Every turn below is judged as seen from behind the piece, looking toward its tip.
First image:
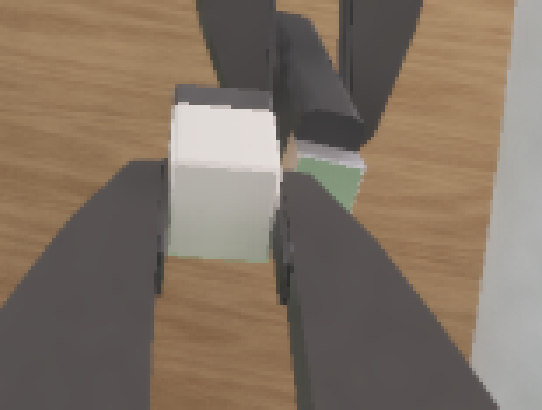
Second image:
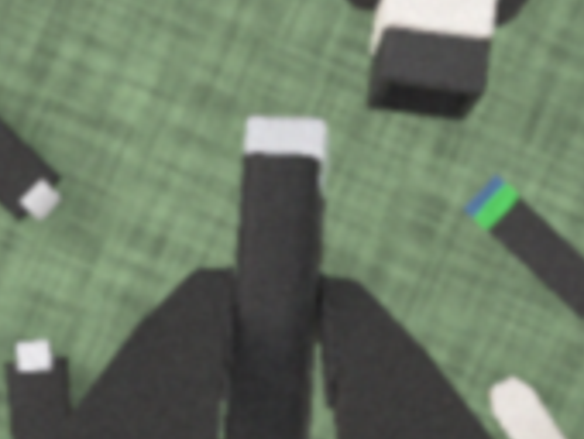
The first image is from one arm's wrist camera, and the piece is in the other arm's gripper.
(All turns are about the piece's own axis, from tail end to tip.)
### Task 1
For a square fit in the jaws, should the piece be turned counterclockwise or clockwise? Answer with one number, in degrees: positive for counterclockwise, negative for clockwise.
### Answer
-10
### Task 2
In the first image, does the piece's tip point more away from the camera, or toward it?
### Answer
Toward
